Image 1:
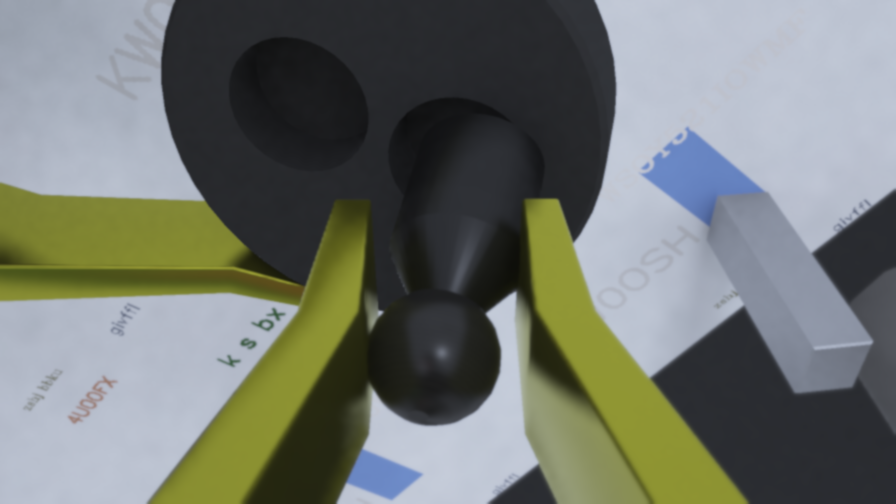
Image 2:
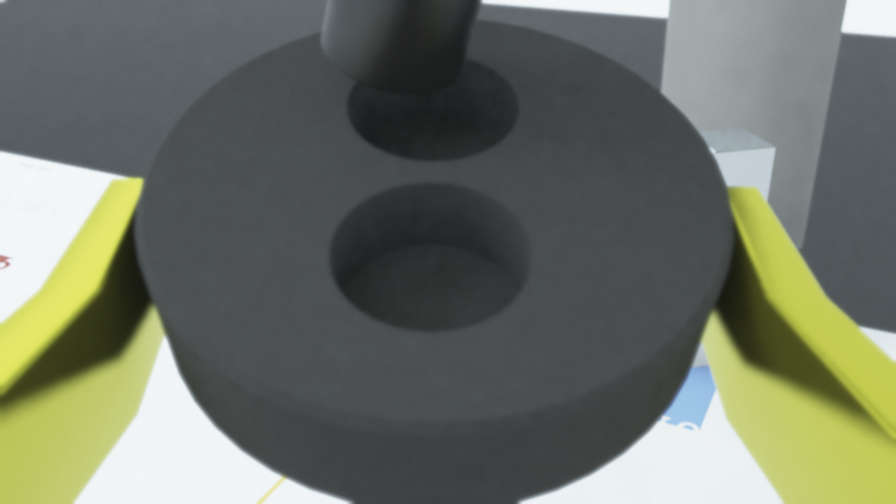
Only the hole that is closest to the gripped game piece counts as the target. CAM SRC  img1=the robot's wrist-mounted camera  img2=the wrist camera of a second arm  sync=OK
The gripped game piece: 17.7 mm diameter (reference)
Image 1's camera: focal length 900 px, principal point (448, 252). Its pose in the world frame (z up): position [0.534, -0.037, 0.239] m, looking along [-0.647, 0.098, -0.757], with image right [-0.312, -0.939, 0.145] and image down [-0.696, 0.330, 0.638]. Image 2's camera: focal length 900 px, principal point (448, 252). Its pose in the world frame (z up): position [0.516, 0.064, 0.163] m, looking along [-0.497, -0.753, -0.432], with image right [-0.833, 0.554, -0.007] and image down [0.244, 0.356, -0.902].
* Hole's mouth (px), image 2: (433, 104)
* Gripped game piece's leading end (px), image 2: (391, 56)

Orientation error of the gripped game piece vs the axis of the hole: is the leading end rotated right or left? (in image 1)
Left

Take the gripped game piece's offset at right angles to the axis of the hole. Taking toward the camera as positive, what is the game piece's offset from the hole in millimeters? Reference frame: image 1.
5 mm
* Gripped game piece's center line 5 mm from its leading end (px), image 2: (399, 20)
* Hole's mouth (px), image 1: (459, 165)
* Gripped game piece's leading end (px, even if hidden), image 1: (482, 159)
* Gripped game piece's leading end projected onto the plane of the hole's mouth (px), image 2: (392, 89)
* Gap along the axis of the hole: 5 mm
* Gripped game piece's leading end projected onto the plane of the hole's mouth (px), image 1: (488, 142)
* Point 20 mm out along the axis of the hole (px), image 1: (426, 241)

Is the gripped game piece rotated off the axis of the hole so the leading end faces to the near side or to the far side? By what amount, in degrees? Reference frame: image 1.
13.5° to the near side

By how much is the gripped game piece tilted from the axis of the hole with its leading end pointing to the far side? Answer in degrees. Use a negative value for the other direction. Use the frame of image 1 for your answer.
-13.5
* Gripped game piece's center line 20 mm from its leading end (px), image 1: (454, 270)

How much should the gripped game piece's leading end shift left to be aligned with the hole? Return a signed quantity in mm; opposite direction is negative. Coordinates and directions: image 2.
-5

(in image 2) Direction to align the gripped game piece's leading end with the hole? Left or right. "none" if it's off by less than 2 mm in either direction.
Right
